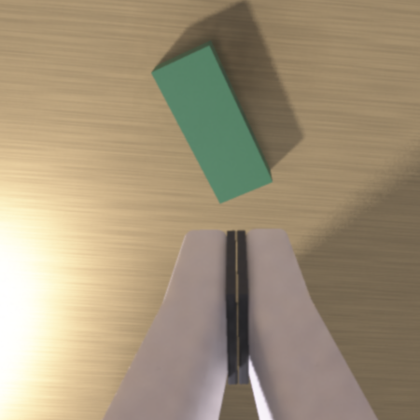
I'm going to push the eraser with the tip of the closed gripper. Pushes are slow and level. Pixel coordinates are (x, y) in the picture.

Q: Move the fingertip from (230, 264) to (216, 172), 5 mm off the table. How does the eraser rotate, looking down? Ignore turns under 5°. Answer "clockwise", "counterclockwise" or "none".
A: none
